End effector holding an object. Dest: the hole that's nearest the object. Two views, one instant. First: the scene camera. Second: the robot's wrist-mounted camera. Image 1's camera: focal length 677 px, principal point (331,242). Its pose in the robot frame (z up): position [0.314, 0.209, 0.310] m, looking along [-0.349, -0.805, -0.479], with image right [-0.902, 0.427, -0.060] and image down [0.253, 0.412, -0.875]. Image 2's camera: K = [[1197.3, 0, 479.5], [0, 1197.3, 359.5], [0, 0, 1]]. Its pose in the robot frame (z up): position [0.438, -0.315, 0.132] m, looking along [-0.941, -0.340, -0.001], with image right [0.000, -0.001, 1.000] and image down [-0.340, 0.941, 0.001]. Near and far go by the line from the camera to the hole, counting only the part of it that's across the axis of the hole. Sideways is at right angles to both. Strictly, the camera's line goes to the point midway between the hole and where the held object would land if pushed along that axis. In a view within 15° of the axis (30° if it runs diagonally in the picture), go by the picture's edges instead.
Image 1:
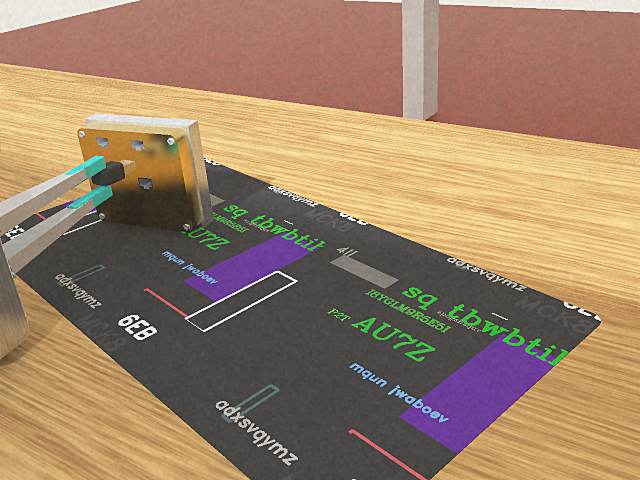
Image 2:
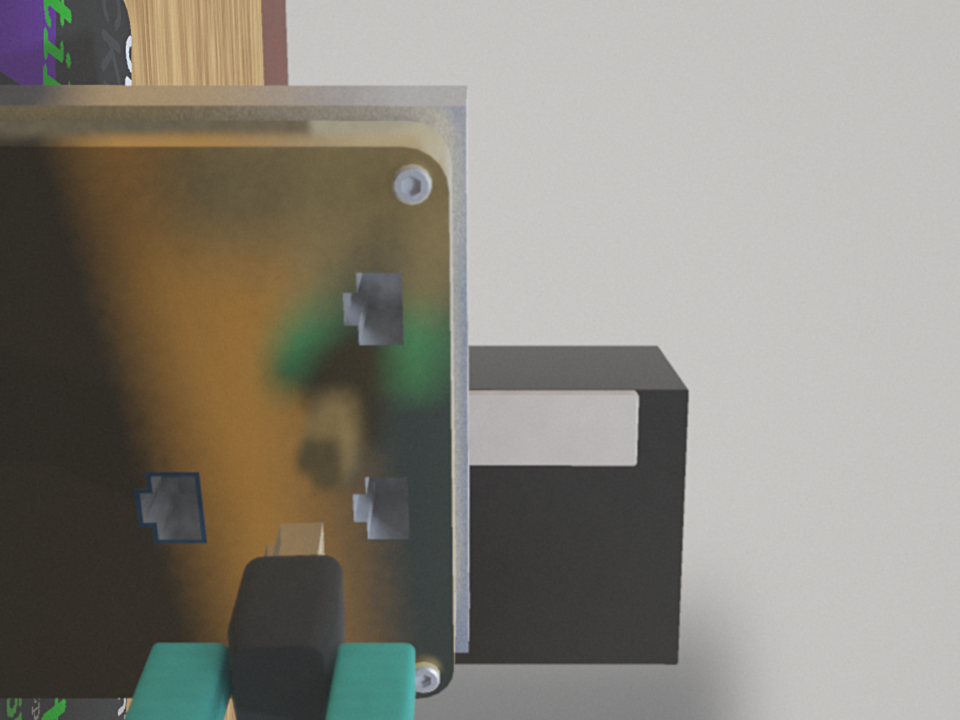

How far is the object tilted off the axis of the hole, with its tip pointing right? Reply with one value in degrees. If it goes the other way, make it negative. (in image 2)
-2

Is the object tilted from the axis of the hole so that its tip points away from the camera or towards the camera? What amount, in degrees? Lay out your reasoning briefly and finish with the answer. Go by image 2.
If it were straight, the object would be seen about 35° from end-on
It's seen about 27° from end-on
Its back end leans 35 - 27 = 8° towards the camera, so its tip points away from the camera
=> Away, 8°

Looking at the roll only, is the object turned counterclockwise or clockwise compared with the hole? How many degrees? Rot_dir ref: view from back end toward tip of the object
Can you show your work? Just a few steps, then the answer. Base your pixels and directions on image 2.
Across its tip, its midline runs from (275,557) to (331,555)
Matched to the hole, that would run from (275,557) to (331,555)
So it's rolled about 0°
=> 0°

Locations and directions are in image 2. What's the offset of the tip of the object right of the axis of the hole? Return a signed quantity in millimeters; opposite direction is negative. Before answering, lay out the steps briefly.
Tip at (303,556), hole at (387,508)
Gap along the axis ≈ 14.4 mm
Pushed straight in, it lands at (314,508)
Its miss has a component of 71.5 px left
Scale that way ≈ 5.98 px/mm
Offset = 71.5 / 5.98 = 12.0 mm
=> -12.0
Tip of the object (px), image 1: (130,164)
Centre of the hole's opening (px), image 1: (137,144)
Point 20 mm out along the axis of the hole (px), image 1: (123,152)
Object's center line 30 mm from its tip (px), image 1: (104,175)
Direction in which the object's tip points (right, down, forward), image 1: [0.47, -0.39, 0.79]
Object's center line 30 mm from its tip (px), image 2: (285,658)
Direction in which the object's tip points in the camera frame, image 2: [-0.06, -0.30, 0.95]
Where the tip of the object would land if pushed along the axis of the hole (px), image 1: (140,157)

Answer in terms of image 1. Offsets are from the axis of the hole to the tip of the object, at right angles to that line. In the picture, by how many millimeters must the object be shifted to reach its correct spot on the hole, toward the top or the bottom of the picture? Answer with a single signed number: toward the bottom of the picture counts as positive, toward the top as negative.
-10.6 mm

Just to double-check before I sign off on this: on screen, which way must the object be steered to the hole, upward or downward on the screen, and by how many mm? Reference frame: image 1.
Upward, 10.6 mm
